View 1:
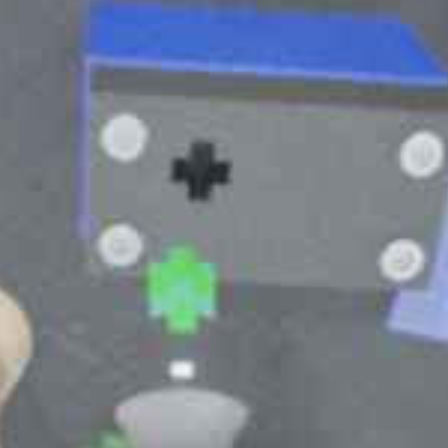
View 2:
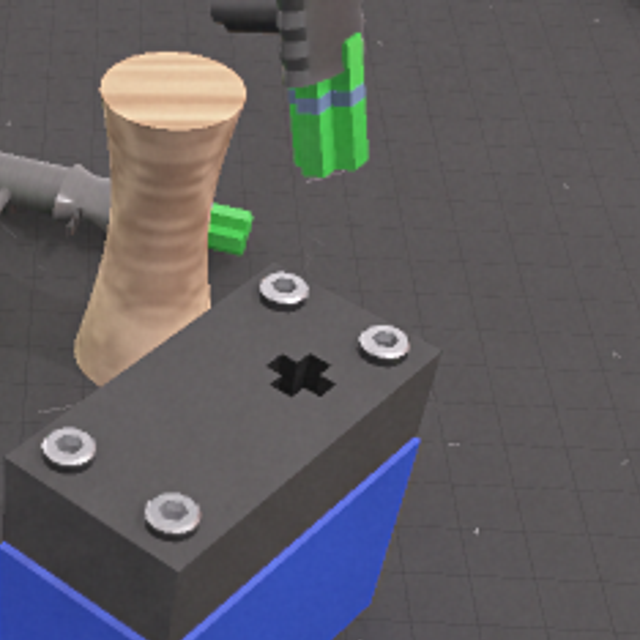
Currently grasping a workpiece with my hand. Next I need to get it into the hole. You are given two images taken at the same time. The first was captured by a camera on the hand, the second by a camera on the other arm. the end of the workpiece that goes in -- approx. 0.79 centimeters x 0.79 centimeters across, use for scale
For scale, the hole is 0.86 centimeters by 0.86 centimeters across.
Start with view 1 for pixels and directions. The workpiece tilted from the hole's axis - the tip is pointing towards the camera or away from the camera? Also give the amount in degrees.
Towards, 17.3°

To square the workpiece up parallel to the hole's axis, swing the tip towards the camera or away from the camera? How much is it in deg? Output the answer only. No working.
Away, 17.3°

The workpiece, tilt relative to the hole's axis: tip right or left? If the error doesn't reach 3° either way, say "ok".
Right

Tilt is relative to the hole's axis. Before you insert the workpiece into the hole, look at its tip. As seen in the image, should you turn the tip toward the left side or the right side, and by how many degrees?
The left side, 4.3 degrees

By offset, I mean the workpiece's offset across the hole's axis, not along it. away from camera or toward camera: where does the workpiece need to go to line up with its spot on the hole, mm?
toward camera, 3 mm

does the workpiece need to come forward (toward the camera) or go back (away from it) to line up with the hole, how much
forward, 3 mm

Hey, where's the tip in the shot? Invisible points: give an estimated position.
x=182, y=272

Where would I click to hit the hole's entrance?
x=200, y=171

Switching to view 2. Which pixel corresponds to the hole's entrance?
x=300, y=375

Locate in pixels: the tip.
x=331, y=163

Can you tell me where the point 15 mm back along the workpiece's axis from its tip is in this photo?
x=321, y=29

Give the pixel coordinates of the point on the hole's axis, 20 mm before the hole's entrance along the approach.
x=329, y=241

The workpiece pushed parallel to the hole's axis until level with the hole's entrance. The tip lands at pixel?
x=293, y=348

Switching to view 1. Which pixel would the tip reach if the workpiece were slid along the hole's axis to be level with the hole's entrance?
x=174, y=196

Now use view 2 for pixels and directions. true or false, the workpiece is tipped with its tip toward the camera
true

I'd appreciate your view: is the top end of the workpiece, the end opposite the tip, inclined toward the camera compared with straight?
No
